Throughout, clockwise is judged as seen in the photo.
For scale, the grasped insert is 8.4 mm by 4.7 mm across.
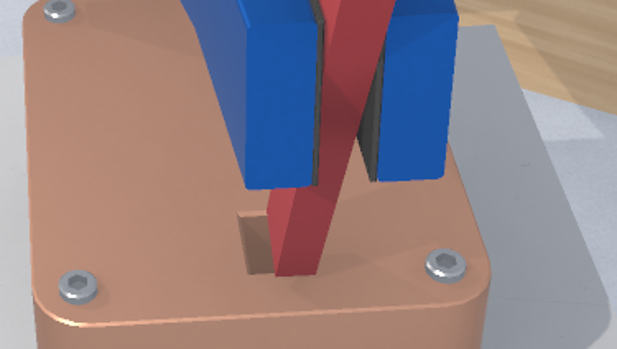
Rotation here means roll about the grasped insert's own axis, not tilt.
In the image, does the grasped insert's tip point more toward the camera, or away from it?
away
